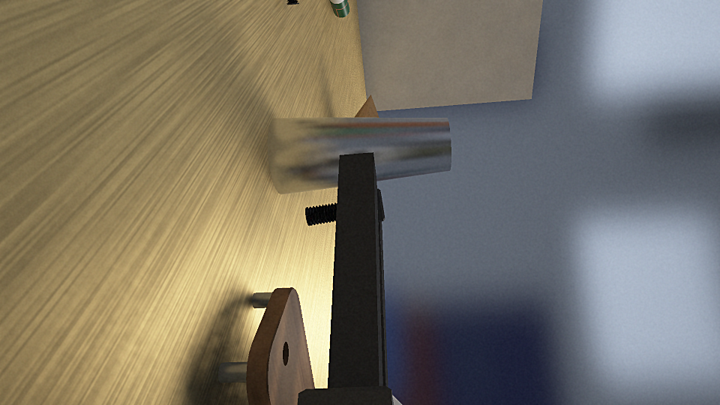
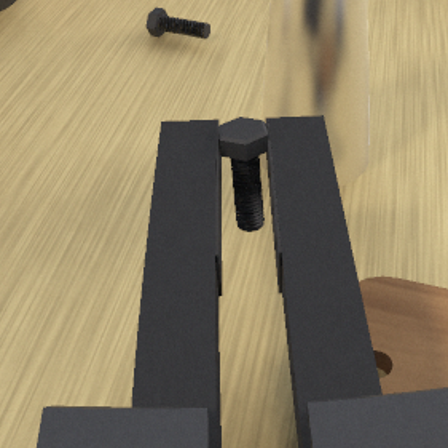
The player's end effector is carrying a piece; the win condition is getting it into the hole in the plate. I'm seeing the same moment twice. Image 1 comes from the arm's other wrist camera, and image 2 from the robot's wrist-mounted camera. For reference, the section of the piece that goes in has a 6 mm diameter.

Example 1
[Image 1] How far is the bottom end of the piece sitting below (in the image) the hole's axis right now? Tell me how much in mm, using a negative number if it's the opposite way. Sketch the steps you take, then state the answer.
Tip at (307, 216), hole at (285, 353)
Gap along the axis ≈ 7.3 mm
Pushed straight in, it lands at (283, 218)
Its miss has a component of 135.5 px toward the top of the picture
Scale that way ≈ 3.43 px/mm
Offset = 135.5 / 3.43 = 39.5 mm
=> -39.5
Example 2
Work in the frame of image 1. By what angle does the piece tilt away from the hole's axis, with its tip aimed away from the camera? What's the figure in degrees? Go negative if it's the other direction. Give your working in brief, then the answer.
If it were straight, the piece would be seen about 78° from end-on
It's seen about 80° from end-on
Its tail end leans 80 - 78 = 2° further from the camera, so its tip points nearer to the camera
=> -2
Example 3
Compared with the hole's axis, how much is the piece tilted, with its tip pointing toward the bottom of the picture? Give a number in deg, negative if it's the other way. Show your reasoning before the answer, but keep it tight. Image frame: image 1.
Tip at (307, 216)
20 mm back along its center line: (372, 206)
If it were straight, that would be at (373, 212)
The difference has a component of 6.7 px toward the top of the picture
At about 3.3 px/mm, that's 6.7 / 3.3 = 2.0 mm
Its tail end leans asin(2.0 / 20) = 6° that way, so its tip points toward the bottom of the picture
=> 6
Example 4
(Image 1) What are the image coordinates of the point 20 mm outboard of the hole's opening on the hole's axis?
(354, 351)
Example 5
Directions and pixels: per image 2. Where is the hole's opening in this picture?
(375, 364)
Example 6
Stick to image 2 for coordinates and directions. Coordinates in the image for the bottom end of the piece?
(250, 223)
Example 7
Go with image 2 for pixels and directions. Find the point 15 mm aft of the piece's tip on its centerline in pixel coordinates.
(245, 163)
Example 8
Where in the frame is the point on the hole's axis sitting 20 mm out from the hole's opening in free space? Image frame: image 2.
(384, 293)
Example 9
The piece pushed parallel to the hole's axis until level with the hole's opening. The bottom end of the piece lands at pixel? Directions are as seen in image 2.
(251, 248)
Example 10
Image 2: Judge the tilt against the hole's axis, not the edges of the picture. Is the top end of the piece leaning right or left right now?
Left
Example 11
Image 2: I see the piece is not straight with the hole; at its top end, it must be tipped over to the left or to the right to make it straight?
It must be tipped to the right.
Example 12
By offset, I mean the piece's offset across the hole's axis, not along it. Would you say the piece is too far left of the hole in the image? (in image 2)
Yes
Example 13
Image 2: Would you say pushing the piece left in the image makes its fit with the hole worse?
Yes
